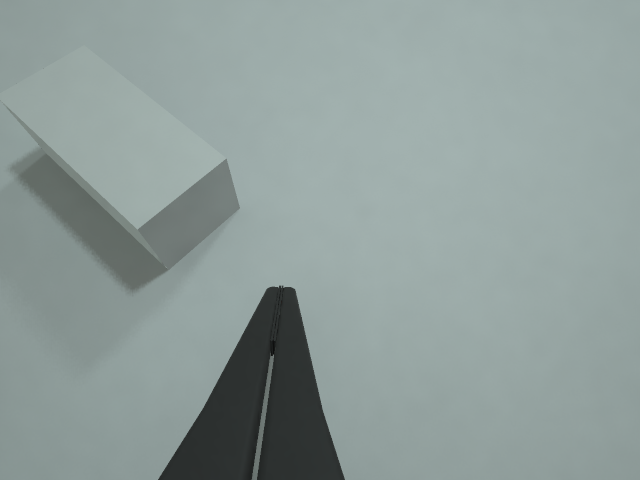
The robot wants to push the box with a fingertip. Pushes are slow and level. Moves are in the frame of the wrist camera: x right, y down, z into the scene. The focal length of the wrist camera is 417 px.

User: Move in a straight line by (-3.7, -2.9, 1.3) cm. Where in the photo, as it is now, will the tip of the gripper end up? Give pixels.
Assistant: (189, 214)

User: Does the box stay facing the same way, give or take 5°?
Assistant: Yes

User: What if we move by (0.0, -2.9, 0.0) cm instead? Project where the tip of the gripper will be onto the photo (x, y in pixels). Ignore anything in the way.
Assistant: (281, 210)

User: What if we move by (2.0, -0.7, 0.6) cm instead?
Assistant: (334, 270)
